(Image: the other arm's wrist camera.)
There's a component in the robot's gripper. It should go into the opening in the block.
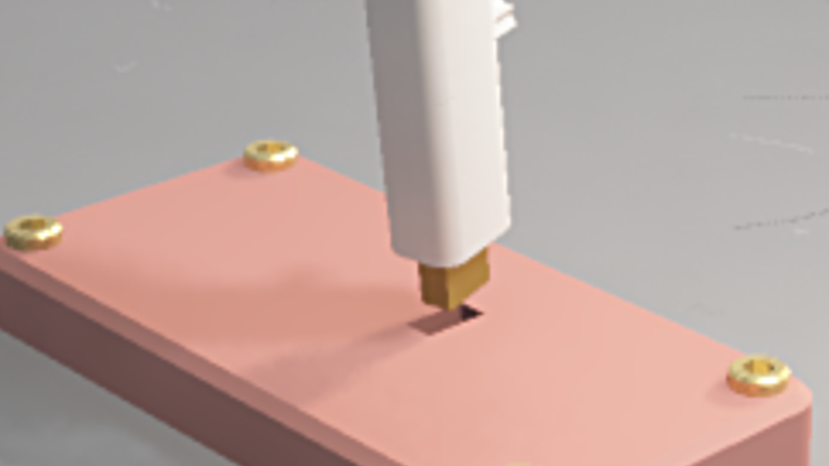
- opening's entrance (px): (445,318)
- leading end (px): (456,292)
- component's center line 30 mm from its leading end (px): (433,42)
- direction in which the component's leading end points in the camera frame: [0.02, 0.83, 0.56]
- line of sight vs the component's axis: 60°
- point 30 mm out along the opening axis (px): (436,60)
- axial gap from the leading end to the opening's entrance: 2.7 mm
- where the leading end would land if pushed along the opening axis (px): (457,314)

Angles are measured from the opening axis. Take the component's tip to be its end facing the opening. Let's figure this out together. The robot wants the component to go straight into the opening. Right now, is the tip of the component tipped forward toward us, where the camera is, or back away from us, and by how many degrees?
Back away from us, 5 degrees.

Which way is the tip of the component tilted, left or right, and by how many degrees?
Right, 3 degrees

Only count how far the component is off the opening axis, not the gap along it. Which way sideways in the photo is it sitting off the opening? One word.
right

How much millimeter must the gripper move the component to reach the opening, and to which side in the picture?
1.3 mm to the left
